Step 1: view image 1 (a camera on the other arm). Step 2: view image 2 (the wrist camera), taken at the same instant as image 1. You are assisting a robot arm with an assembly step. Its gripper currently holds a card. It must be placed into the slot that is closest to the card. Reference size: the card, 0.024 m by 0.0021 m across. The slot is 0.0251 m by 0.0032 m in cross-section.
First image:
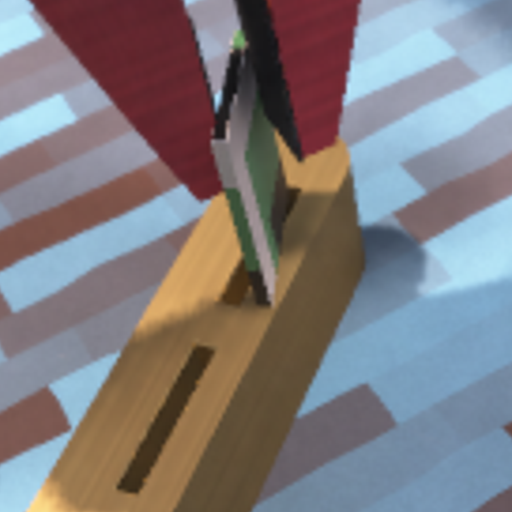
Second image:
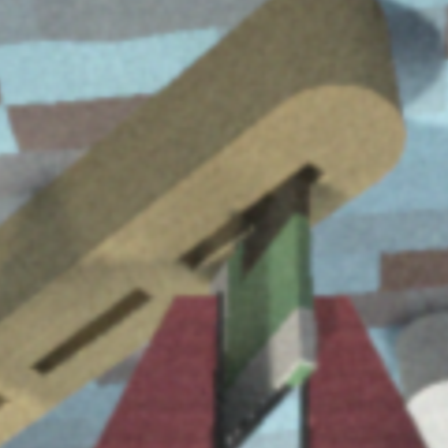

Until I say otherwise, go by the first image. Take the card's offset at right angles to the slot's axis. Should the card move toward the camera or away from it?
away

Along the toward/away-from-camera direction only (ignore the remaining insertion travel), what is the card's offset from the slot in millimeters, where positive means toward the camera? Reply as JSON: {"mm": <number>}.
{"mm": 2.2}

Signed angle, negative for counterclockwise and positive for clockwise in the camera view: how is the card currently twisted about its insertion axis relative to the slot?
-16°

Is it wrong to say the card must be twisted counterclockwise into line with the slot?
Yes

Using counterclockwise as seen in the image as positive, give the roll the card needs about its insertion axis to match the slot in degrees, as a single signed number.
-16

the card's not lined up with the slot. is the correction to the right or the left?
to the left

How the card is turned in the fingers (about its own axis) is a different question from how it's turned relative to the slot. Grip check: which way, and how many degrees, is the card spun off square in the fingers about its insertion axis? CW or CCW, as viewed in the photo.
CW 29°

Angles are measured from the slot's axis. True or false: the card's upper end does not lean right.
true
